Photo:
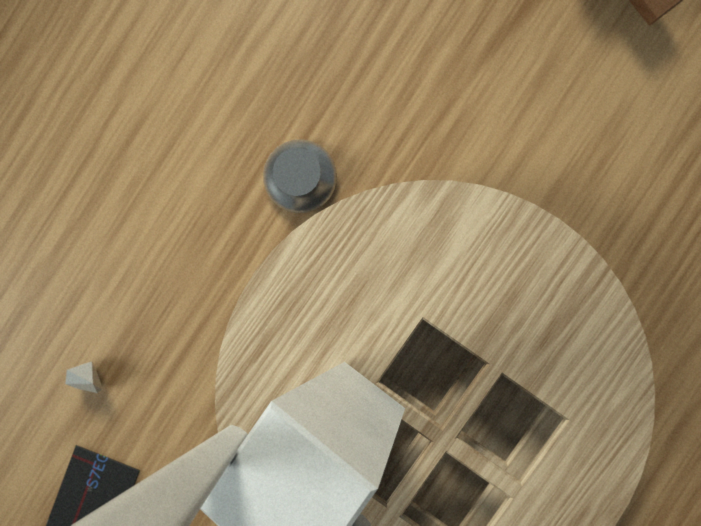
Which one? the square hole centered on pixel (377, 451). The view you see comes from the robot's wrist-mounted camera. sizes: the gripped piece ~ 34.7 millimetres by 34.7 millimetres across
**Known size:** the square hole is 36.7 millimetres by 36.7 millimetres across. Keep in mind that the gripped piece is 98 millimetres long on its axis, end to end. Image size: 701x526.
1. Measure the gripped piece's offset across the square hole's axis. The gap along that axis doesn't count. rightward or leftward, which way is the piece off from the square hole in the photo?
leftward

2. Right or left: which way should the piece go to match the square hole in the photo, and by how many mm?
Right, 11 mm

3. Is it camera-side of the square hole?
Yes.

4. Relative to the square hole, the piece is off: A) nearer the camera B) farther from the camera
A

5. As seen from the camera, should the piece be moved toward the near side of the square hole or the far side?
far

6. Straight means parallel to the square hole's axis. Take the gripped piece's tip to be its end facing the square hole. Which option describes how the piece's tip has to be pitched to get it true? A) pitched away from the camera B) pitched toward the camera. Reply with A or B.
B

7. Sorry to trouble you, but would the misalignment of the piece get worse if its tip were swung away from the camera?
Yes

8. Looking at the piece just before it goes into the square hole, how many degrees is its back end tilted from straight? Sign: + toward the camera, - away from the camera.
+7°

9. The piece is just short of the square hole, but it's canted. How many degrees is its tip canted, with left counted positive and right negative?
-9°

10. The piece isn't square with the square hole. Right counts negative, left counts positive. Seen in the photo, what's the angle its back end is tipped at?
9°
